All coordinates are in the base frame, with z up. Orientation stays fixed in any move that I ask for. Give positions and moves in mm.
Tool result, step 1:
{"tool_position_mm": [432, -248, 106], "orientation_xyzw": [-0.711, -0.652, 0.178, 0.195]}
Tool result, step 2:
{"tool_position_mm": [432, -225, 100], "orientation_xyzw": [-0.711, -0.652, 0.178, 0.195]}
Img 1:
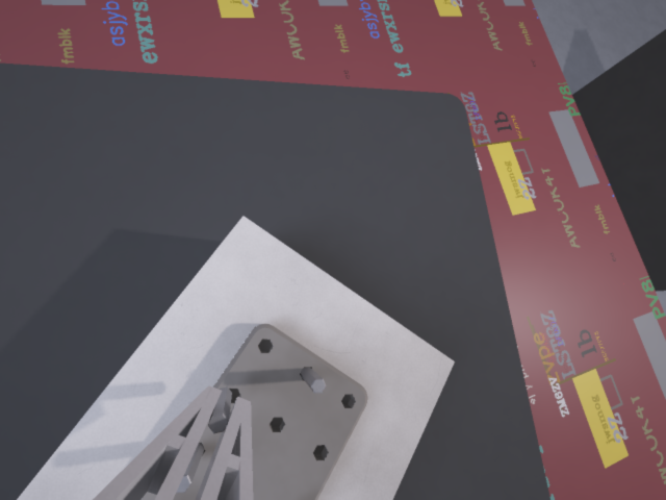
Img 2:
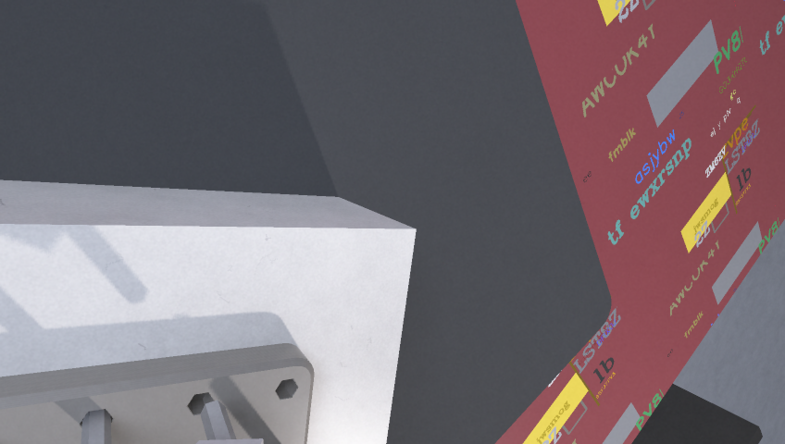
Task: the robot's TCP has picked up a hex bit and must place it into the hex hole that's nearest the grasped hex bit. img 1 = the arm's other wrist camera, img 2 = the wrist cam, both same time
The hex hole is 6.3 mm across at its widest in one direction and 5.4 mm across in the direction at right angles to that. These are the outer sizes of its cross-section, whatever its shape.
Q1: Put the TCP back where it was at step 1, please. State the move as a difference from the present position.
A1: [0, -23, 6]
